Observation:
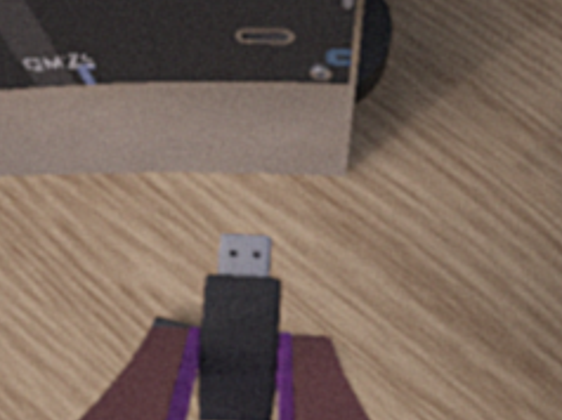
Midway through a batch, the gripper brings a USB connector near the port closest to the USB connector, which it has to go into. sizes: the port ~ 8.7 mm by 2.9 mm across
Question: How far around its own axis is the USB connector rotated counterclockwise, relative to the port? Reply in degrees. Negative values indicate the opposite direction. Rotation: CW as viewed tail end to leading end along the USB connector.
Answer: -4.5
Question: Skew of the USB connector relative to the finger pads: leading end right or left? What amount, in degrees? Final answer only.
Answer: 0.0°
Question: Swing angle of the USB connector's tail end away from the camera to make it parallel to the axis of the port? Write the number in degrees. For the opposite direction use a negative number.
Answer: 0.0
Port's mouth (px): (264, 36)
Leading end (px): (246, 236)
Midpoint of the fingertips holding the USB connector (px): (240, 340)
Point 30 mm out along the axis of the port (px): (253, 191)
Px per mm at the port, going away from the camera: 3.1
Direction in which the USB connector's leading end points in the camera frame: [0.05, -0.99, 0.11]
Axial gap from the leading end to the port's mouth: 0.0375 m
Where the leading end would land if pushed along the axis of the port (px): (260, 37)
